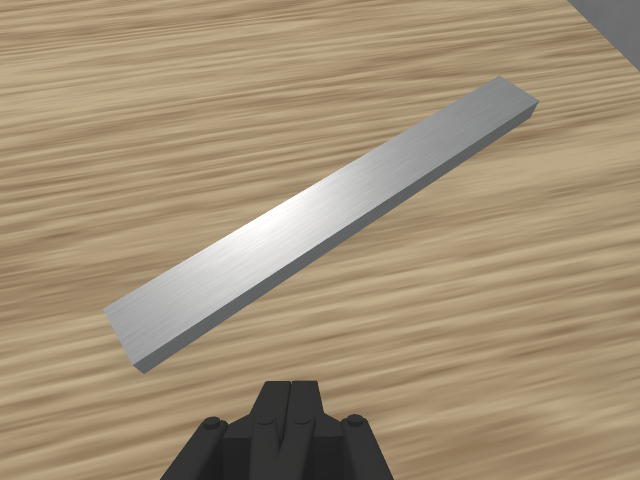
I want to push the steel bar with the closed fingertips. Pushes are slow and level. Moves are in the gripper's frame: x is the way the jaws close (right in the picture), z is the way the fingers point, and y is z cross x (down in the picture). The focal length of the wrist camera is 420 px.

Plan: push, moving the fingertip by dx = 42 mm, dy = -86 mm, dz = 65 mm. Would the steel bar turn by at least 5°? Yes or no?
No

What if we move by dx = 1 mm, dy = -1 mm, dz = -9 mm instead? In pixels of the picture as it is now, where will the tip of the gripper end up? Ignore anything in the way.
[291, 420]
